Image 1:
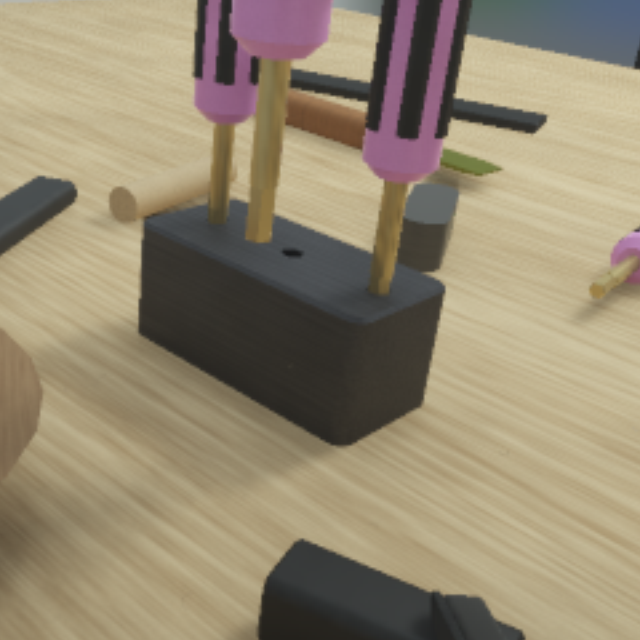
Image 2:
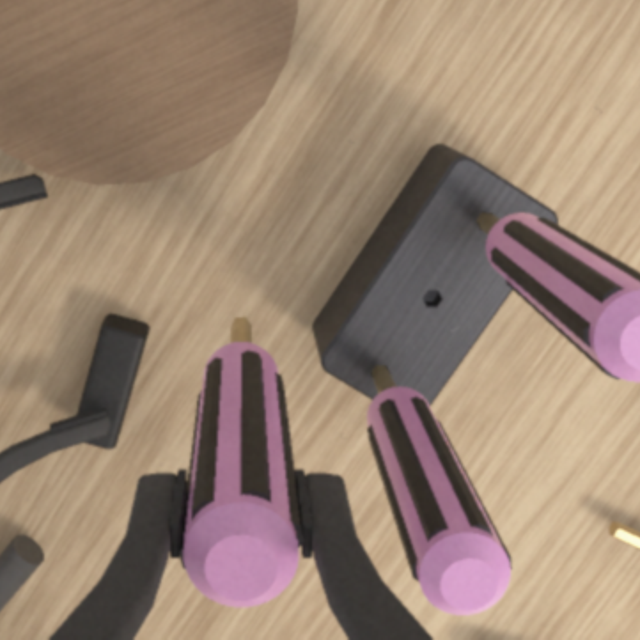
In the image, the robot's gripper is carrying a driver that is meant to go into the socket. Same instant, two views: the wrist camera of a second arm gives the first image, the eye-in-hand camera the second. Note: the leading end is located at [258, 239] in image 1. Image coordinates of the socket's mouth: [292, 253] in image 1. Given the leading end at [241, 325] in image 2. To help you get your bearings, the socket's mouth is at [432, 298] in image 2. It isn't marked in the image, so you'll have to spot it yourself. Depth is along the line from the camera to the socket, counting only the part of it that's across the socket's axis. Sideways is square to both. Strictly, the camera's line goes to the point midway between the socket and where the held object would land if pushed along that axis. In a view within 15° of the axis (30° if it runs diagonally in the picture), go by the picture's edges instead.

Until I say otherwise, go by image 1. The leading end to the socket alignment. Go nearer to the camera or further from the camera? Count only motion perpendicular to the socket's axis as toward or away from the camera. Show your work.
Image 1: leading end at [258, 239], socket at [292, 253]
Image 2: leading end at [241, 325], socket at [432, 298]
Let g be the gap along the axis, d the offset away from image 1's camera, and s the offset to the right in image 1
s ≈ -7.1 mm
In image 1 it looks 1.8 mm out along the axis: 0.93 g + 0.37 d + 0.01 s = 1.8
In image 2 it looks -41.6 mm across the axis (right is positive): 0.87 d - 0.49 s = -41.6
Solving: g = 22.6 mm, d = -51.8 mm
So: further
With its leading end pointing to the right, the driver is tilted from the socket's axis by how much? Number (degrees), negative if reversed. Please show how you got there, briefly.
Leading end at [258, 239]
30 mm back along its center line: [275, 66]
If it were straight, that would be at [275, 66]
The difference has a component of 0.0 px to the left
At about 6.16 px/mm, that's 0.0 / 6.16 = 0.0 mm
Its rear end leans asin(0.0 / 30) = 0° that way
So: 0
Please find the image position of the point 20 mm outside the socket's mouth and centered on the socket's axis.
[301, 171]
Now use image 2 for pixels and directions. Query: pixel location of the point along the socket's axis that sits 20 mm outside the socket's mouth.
[449, 321]
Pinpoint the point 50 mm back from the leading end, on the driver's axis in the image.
[241, 406]
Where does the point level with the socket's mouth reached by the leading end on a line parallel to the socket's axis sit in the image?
[241, 299]
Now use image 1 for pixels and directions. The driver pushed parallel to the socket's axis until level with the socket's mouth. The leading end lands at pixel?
[246, 350]
